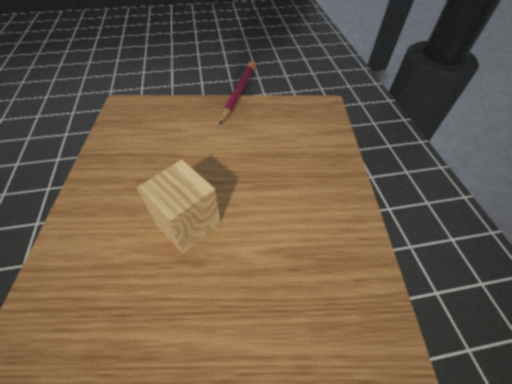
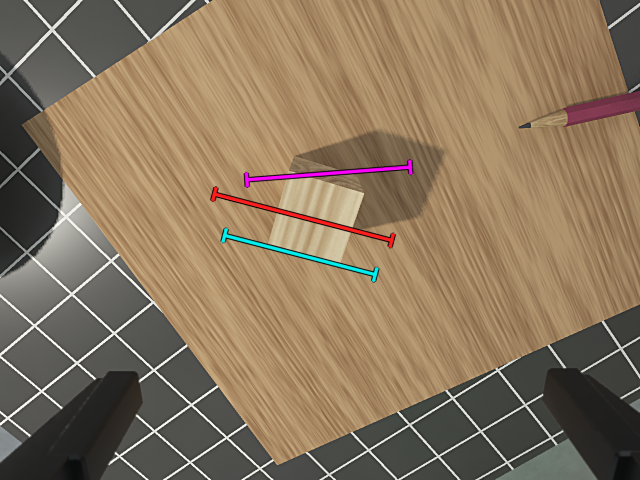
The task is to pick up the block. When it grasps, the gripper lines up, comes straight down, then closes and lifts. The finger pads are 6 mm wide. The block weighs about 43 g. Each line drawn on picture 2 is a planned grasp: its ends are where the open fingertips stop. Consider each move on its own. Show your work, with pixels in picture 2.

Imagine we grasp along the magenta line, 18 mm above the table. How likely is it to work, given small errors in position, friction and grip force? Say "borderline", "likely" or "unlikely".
Open fingertips: (246, 179) and (410, 167)
Way in: clear.
The fingers overlap it by 29 mm from their tips.
They meet a corner or a slope.
That's too steep for friction to hold.
Answer: unlikely

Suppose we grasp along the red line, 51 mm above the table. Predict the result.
Open fingertips: (214, 194) and (391, 240)
Way in: clear.
Between the pads: nothing. They close 4 mm short of it.
Answer: The fingers miss it, and close on air.
